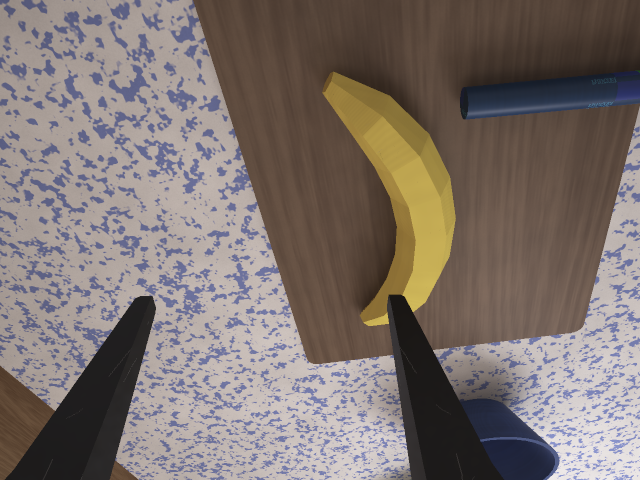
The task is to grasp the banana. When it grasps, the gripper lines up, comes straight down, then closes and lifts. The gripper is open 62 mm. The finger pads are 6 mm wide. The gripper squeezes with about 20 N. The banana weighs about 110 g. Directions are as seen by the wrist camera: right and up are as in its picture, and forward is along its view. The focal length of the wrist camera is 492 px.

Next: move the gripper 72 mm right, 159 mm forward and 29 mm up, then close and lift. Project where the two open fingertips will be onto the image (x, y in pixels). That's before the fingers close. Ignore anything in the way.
[367, 218] and [471, 218]

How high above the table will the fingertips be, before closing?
12 mm

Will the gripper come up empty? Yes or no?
No
